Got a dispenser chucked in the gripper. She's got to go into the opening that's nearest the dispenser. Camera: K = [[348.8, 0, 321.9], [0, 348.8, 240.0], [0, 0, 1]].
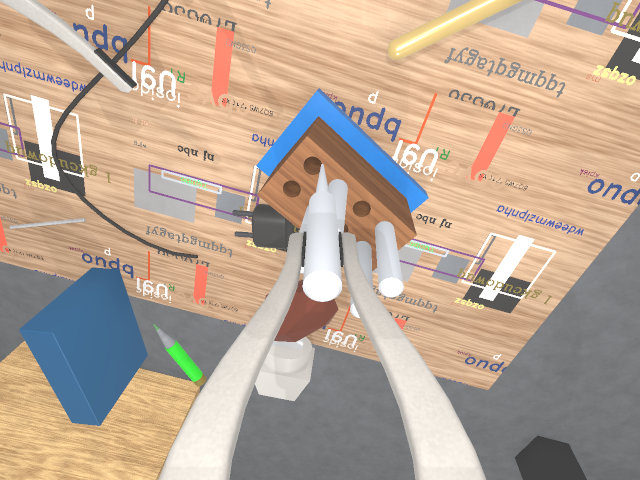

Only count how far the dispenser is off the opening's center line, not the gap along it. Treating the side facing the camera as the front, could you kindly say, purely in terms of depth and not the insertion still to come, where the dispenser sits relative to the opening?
In front of it

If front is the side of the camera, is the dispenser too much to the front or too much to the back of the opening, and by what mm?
Too much to the front, 3.1 mm.

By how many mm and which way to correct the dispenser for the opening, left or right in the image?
4.8 mm left

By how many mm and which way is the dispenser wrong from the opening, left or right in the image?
4.8 mm right

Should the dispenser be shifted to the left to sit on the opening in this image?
Yes

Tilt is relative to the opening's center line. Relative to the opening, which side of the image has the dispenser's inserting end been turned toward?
Left

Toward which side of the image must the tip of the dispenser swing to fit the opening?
Right

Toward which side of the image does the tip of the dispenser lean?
Left
